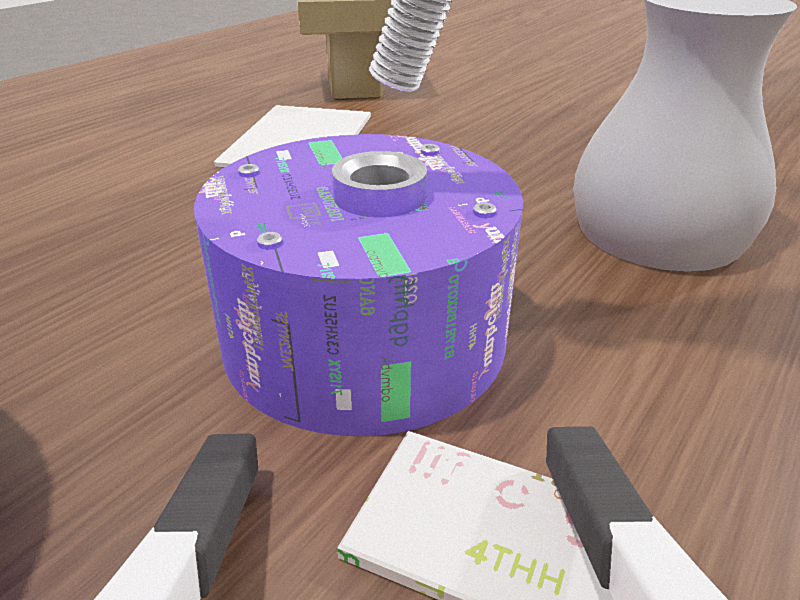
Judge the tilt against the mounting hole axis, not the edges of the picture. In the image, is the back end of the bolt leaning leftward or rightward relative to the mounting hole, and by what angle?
Rightward, 19°

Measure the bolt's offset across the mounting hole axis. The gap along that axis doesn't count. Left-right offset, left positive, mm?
-3.4 mm

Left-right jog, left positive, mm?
3.4 mm

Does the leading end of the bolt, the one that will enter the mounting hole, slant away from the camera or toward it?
away

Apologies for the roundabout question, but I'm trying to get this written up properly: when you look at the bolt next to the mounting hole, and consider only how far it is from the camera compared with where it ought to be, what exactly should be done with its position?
Move it closer to the camera

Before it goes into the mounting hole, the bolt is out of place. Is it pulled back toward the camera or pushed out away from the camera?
Pushed out
